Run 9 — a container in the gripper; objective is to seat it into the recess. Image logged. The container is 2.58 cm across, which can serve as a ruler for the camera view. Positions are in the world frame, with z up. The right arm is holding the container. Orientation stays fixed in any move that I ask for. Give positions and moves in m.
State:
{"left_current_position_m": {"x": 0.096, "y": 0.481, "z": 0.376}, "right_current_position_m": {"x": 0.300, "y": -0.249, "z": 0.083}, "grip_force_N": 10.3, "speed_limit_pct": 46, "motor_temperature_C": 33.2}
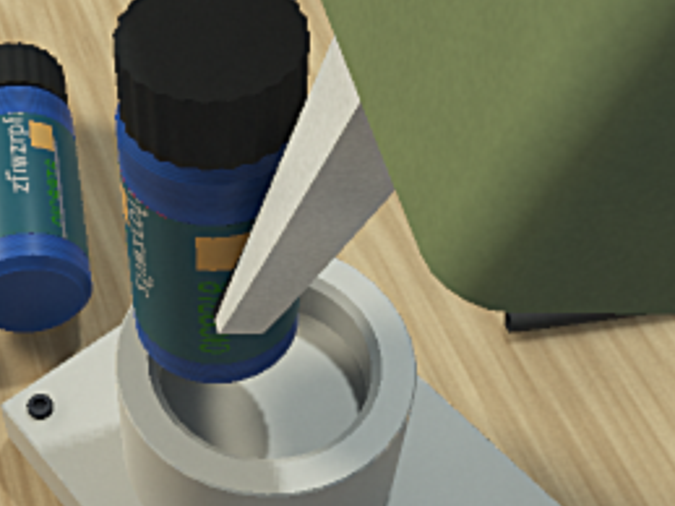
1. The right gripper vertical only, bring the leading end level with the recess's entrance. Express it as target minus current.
{"x": 0.000, "y": 0.000, "z": -0.007}
